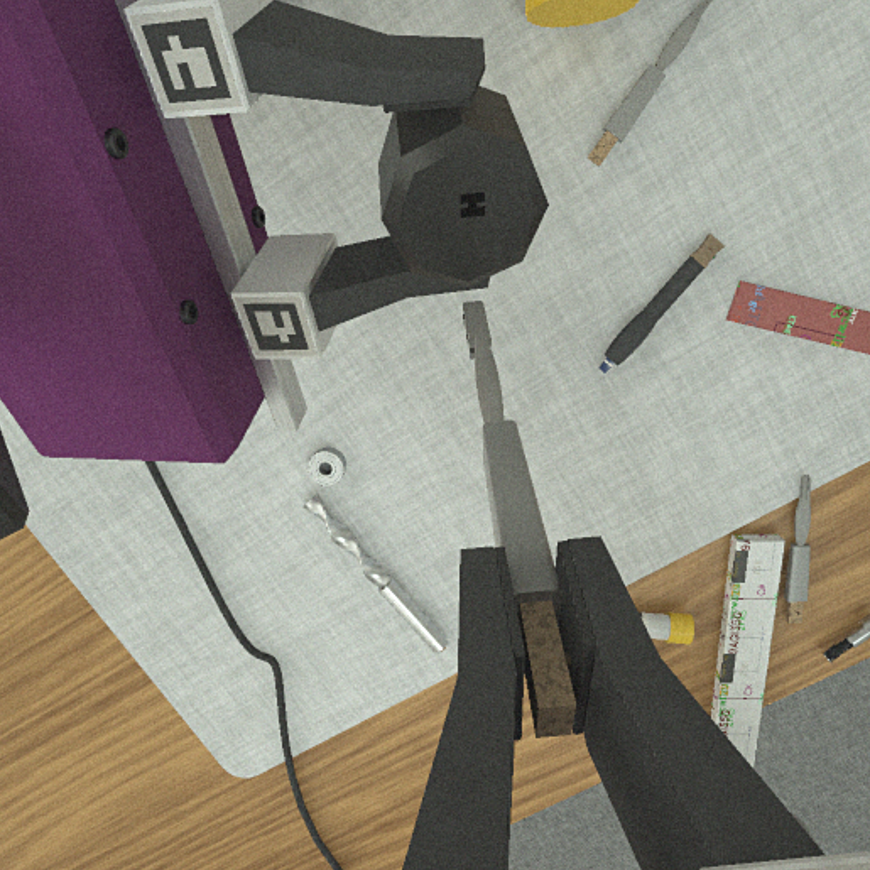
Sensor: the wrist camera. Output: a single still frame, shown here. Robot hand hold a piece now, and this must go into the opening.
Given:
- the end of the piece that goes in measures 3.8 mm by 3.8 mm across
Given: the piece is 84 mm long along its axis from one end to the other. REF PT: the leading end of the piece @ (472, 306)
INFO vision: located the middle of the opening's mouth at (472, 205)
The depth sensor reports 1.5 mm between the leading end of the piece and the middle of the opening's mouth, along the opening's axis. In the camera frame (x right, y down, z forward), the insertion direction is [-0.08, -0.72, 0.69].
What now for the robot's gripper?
Shift the piece 4.0 mm right and 18.7 mm to the near side. Then slide it straight in.
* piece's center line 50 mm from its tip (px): (510, 496)
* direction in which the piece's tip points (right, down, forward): [-0.07, -0.72, 0.69]
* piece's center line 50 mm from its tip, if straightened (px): (511, 498)
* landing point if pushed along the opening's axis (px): (471, 302)
